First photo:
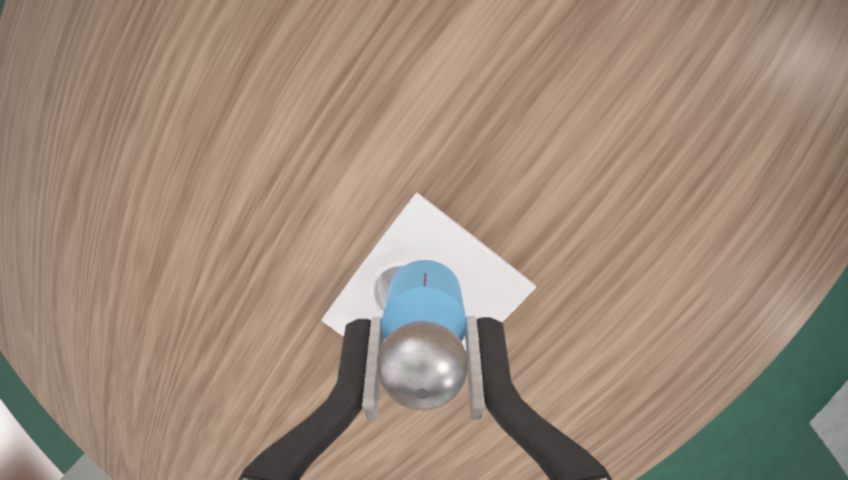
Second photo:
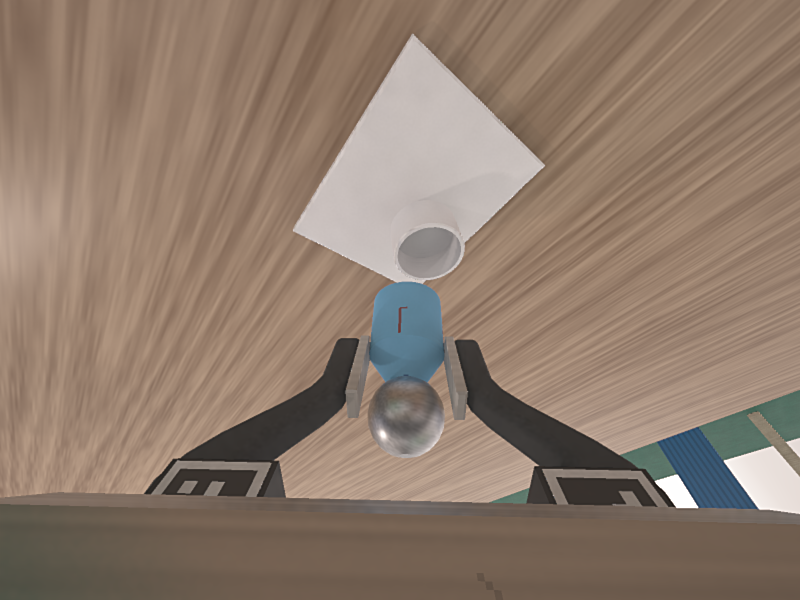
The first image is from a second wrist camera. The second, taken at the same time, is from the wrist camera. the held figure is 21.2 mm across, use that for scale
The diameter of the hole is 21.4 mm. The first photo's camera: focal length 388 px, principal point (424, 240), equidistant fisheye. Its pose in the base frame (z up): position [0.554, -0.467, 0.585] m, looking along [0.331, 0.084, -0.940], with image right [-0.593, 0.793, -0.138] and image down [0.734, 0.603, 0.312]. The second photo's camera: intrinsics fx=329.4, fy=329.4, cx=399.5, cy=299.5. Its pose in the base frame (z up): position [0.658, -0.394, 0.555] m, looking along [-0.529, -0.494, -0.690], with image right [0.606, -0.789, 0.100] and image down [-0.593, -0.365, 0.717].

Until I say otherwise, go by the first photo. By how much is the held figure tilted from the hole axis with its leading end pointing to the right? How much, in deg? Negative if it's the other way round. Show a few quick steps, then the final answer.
Leading end at (424, 293)
30 mm back along its center line: (423, 348)
If it were straight, that would be at (406, 350)
The difference has a component of 14.3 px to the right
At about 4.47 px/mm, that's 14.3 / 4.47 = 3.2 mm
Its rear end leans asin(3.2 / 30) = 6° that way, so its leading end points to the left
So: -6

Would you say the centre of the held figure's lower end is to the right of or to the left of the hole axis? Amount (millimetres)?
right, 5.8 mm

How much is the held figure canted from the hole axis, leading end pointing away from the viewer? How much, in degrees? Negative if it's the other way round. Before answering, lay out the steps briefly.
Leading end at (424, 293)
30 mm back along its center line: (423, 348)
If it were straight, that would be at (406, 350)
The difference has a component of 7.2 px toward the viewer
At about 3.6 px/mm, that's 7.2 / 3.6 = 2.0 mm
Its rear end leans asin(2.0 / 30) = 4° that way, so its leading end points away from the viewer
So: 4

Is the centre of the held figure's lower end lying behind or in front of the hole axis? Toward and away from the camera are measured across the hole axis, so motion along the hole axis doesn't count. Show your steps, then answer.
The first photo: leading end at (424, 293), hole at (404, 294)
The second photo: leading end at (407, 303), hole at (429, 254)
Let g be the gap along the axis, d the offset away from the first photo's camera, and s the offset to the right in the first photo
s ≈ 5.8 mm
In the first photo it looks -2.8 mm out along the axis: 0.48 g + 0.88 d - 0.04 s = -2.8
In the second photo it looks 13.3 mm out along the axis: 0.64 g - 0.64 d - 0.43 s = 13.3
Solving: g = 14.1 mm, d = -10.6 mm
So: in front

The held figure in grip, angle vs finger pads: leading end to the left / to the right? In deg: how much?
0 degrees
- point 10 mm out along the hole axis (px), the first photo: (398, 308)
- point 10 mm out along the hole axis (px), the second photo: (434, 274)
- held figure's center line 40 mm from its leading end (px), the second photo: (405, 428)
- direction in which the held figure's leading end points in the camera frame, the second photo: [0.02, -0.74, 0.67]
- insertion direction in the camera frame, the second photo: [-0.10, -0.72, 0.69]
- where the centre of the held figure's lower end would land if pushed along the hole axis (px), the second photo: (402, 274)
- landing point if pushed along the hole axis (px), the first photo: (430, 274)
